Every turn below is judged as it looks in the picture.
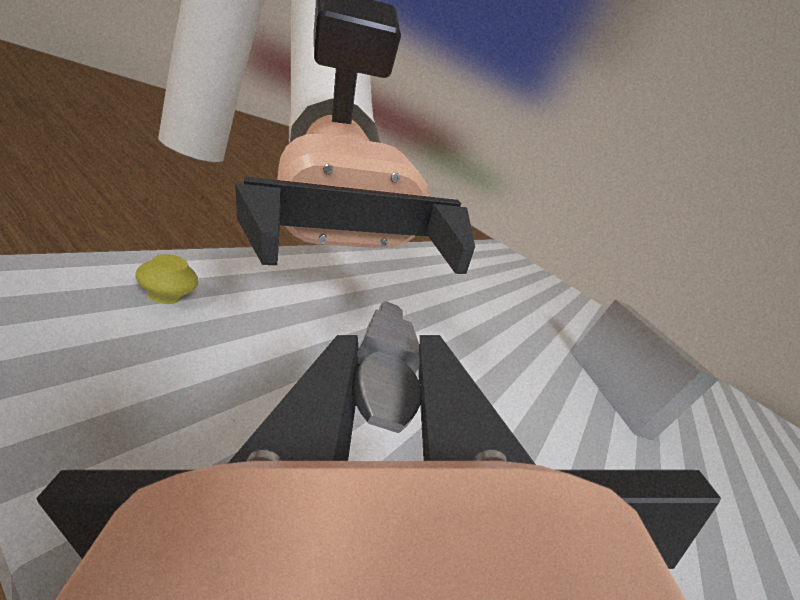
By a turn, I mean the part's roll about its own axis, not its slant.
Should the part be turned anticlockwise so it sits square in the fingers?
yes
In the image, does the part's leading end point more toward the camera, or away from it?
away
